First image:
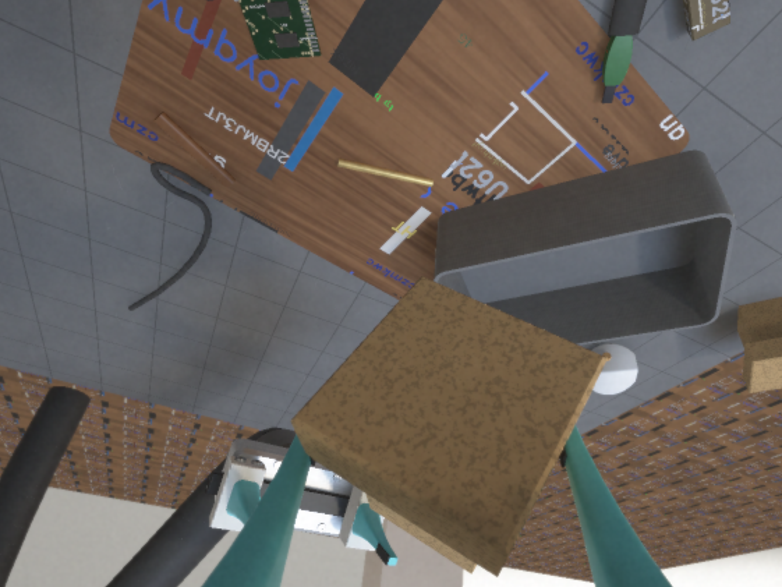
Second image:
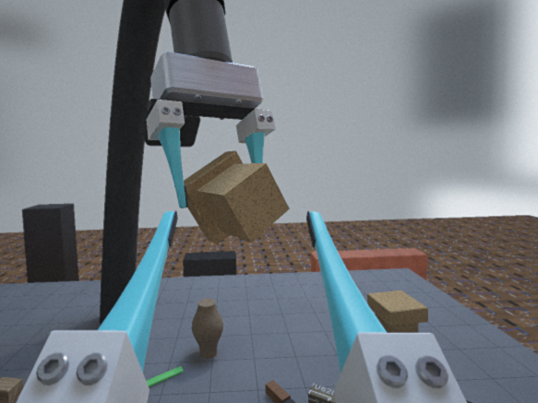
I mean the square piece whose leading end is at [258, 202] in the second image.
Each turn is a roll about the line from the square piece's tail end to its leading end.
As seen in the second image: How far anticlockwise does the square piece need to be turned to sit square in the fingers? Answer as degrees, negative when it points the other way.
-32
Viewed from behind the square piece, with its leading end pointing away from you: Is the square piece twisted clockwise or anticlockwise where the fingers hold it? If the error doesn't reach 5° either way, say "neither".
Clockwise
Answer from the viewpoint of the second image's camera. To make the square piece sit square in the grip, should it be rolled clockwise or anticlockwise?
Clockwise
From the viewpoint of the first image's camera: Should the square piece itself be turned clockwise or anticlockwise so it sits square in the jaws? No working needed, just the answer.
Anticlockwise
